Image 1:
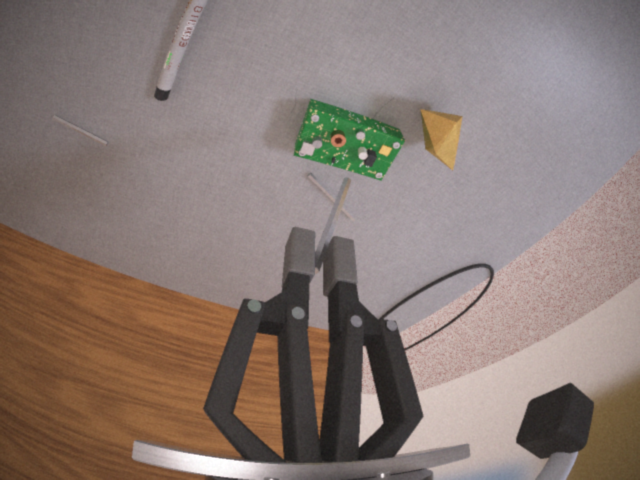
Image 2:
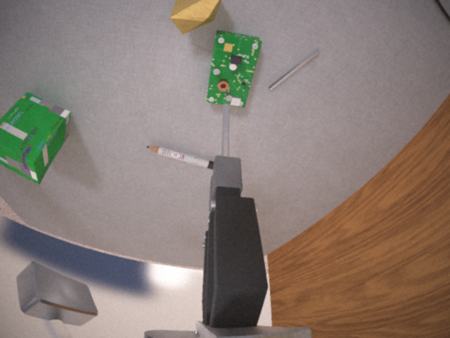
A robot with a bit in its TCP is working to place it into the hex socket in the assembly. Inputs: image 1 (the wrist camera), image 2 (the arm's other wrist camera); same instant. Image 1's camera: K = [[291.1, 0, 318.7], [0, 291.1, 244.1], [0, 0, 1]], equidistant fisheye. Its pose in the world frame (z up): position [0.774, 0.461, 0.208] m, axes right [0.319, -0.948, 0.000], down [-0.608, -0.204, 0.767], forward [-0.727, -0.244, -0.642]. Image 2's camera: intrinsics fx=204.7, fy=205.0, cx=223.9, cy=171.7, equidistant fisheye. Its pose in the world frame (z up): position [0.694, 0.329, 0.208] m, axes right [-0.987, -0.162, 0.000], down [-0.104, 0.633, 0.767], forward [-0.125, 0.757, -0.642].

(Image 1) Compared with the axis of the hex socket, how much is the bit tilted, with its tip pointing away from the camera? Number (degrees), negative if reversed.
+6
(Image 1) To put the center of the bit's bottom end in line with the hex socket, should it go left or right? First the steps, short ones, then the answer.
Tip at [347, 180], hex socket at [338, 140]
Gap along the axis ≈ 41.8 mm
Pushed straight in, it lands at [342, 144]
Its miss has a component of 4.0 px right
Scale that way ≈ 1.42 px/mm
Offset = 4.0 / 1.42 = 2.8 mm
Final answer: Left
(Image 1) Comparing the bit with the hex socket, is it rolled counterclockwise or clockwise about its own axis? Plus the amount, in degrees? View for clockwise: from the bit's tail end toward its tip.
Can't tell exactly from this view: somewhere between 20 degrees clockwise and 17 degrees counterclockwise. I'd look again from closer, or from another side.
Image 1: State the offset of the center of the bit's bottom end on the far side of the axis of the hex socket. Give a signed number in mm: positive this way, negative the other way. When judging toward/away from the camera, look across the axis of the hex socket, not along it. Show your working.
Image 1: tip at [347, 180], hex socket at [338, 140]
Image 2: tip at [226, 105], hex socket at [223, 86]
Let g be the gap along the axis, d the offset away from image 1's camera, and s the offset to the right in image 1
s ≈ 2.8 mm
In image 1 it looks 23.9 mm out along the axis: 0.5 g + 0.87 d - 0.01 s = 23.9
In image 2 it looks 15.0 mm out along the axis: 0.44 g - 0.28 d - 0.85 s = 15.0
Solving: g = 41.7 mm, d = 3.5 mm
Final answer: +3.5
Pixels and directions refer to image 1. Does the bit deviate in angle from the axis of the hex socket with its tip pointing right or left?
Right
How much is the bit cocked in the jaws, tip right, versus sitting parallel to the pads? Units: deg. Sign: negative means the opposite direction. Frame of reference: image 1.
+16
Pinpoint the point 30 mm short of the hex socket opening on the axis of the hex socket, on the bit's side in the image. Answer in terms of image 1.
[340, 164]
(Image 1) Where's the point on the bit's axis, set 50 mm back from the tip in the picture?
[326, 236]
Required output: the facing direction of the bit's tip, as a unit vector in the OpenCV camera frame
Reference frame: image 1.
[0.27, -0.69, 0.67]
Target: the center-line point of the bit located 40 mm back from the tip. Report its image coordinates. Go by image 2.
[225, 149]
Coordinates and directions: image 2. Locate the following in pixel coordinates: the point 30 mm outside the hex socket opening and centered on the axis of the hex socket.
[223, 101]
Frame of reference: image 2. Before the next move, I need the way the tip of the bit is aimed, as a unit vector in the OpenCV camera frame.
[0.02, -0.91, 0.41]
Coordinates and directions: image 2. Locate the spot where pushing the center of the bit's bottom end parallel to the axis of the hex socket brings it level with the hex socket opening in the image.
[226, 82]
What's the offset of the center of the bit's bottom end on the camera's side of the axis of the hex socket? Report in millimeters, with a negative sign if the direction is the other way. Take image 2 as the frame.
+3.7
